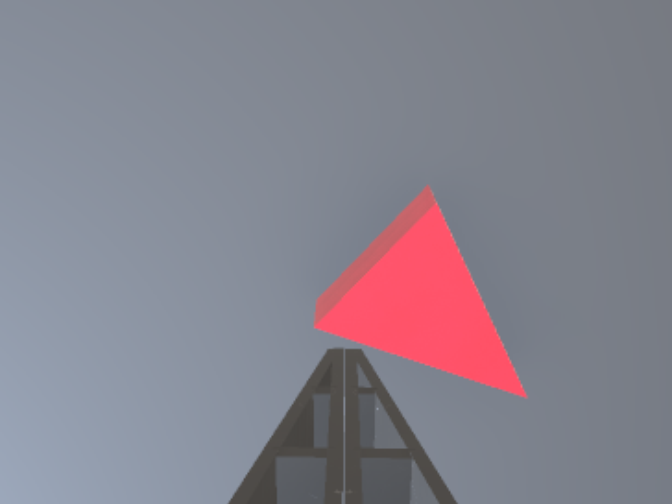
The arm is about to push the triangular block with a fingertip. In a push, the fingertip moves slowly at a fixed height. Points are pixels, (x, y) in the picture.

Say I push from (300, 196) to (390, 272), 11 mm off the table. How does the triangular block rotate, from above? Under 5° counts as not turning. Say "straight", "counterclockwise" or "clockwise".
straight
